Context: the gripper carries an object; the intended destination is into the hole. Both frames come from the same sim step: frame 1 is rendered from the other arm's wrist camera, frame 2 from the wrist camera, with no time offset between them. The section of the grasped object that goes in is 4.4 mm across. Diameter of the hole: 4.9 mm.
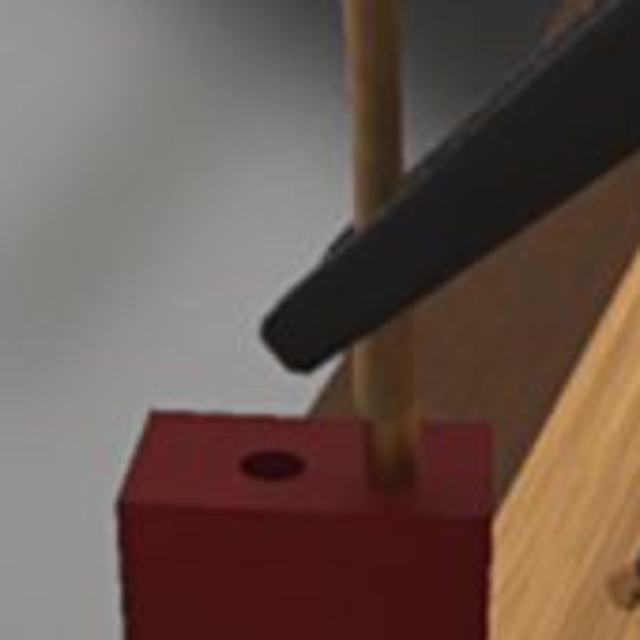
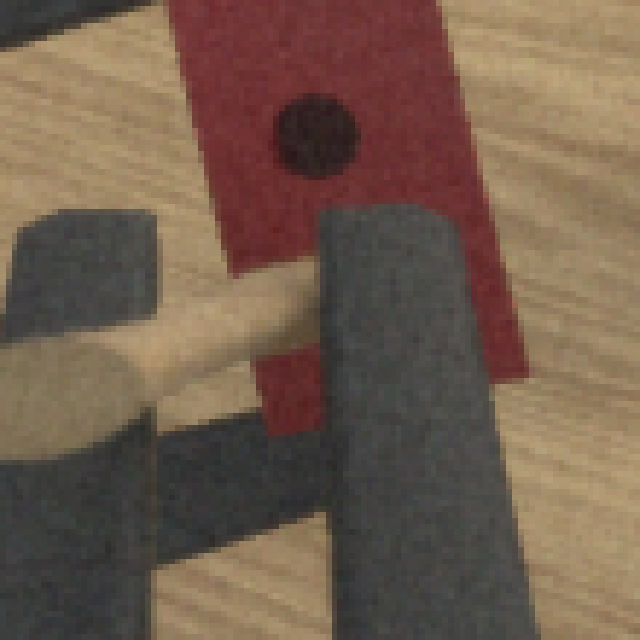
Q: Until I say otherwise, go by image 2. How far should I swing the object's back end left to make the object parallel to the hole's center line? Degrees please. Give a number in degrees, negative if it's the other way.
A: -11
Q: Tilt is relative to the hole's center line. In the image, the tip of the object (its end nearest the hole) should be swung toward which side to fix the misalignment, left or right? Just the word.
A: left
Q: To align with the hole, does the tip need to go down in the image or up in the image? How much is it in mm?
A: 8.8 mm up
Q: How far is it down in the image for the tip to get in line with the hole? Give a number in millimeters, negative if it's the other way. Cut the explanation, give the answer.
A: -8.8
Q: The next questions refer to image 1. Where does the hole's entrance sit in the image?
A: x=272, y=465
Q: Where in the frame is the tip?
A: x=390, y=476
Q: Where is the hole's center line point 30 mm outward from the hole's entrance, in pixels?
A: x=270, y=68
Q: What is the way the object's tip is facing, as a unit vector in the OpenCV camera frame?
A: [0.03, 0.92, 0.40]
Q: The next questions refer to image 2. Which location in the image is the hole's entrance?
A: x=315, y=137
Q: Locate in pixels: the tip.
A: x=317, y=294
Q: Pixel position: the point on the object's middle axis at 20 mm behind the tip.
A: x=225, y=330
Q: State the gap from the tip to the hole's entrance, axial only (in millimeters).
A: 0.5
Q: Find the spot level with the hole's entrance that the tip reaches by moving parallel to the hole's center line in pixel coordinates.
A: x=317, y=293
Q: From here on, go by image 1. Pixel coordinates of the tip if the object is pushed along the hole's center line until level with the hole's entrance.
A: x=390, y=483
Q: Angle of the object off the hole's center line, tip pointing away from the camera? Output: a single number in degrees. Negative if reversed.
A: 10
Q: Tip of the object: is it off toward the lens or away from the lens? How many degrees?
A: Away from the lens, 10°
